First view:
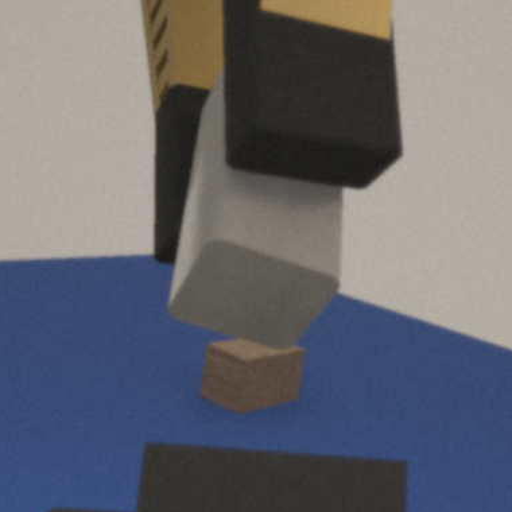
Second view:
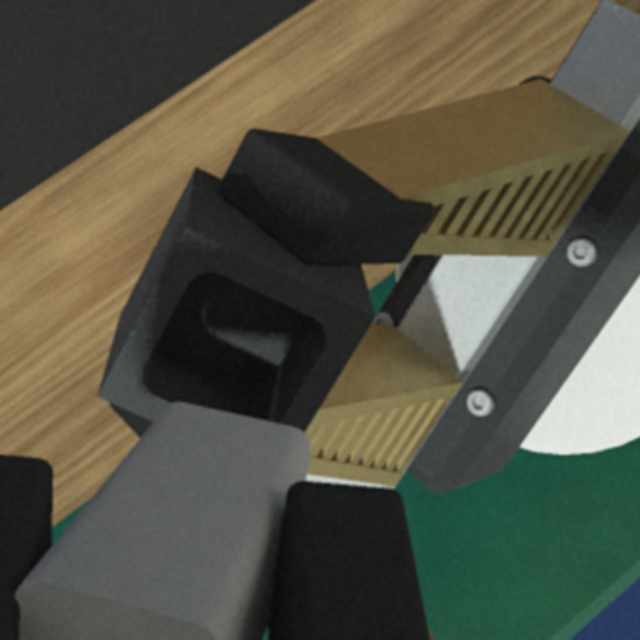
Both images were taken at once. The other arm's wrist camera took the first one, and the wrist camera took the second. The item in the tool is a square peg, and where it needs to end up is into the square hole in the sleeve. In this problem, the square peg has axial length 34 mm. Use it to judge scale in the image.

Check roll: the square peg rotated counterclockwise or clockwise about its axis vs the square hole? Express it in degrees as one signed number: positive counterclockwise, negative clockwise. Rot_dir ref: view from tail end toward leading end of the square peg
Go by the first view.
21

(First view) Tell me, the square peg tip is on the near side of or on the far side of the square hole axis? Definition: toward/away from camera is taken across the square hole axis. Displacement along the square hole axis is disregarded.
Near side

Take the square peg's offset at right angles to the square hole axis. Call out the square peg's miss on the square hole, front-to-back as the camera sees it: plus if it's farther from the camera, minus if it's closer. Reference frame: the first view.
-1.8 mm

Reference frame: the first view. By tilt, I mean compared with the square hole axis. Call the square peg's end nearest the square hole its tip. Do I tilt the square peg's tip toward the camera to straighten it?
No.

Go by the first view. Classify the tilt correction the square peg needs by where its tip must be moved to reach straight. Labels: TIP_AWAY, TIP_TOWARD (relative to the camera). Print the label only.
TIP_AWAY

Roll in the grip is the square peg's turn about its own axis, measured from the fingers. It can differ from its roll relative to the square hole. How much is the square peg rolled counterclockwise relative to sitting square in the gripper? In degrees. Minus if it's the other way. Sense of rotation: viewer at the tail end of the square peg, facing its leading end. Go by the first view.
-1
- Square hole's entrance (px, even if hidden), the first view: [274, 477]
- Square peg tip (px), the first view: [252, 298]
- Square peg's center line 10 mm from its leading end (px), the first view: [259, 231]
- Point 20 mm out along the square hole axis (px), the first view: [288, 302]
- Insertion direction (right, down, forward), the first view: [-0.06, 0.93, -0.36]
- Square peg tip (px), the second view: [228, 484]
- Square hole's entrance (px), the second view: [233, 357]
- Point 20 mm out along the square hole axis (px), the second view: [230, 450]
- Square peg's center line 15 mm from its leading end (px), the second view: [185, 560]
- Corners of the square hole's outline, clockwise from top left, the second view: [198, 263], [336, 328], [265, 445], [133, 386]
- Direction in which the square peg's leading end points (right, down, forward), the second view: [0.28, -0.22, 0.93]
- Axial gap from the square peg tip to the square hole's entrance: 19.3 mm
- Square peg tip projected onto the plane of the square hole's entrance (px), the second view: [232, 391]
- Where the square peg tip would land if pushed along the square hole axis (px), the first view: [235, 470]
